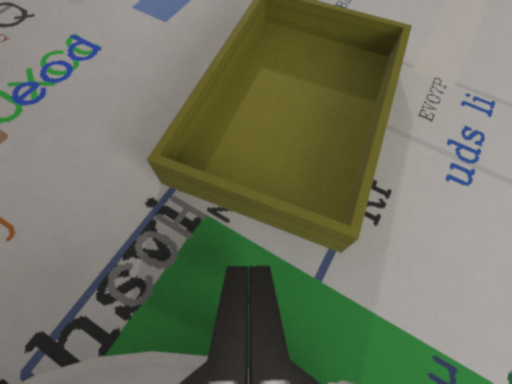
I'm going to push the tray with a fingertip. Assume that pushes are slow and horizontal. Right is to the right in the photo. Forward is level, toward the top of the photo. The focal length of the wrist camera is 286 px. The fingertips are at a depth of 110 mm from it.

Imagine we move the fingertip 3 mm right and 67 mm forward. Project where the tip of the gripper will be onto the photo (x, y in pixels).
(256, 139)

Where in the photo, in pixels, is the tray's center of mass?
(294, 104)

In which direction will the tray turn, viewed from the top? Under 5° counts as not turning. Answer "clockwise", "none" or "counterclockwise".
clockwise
